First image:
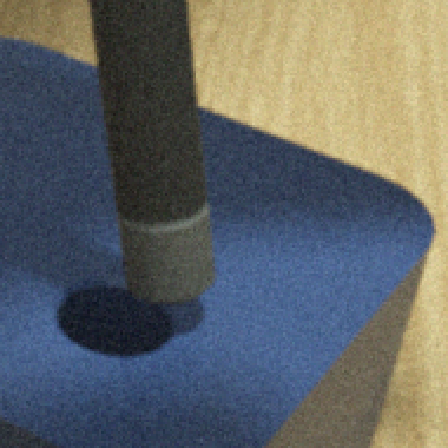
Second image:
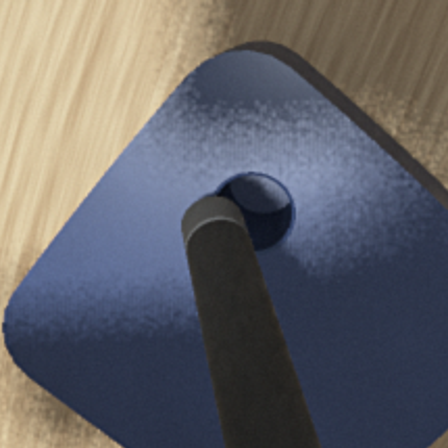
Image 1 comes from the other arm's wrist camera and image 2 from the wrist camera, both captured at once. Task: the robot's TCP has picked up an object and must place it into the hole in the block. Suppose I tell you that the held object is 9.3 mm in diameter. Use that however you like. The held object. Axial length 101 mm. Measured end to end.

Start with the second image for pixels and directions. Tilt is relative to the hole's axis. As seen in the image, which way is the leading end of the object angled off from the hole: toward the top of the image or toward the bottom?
top
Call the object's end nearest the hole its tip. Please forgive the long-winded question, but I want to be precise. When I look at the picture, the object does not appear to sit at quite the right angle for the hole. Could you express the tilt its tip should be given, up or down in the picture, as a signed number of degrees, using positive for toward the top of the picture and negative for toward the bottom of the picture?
-10°
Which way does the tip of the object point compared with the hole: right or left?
Left
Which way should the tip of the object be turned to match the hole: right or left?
Right
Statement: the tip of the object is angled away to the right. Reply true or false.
false
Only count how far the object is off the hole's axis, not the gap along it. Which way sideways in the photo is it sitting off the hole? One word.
left
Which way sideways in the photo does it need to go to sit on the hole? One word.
right
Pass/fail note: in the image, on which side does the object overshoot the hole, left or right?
Left
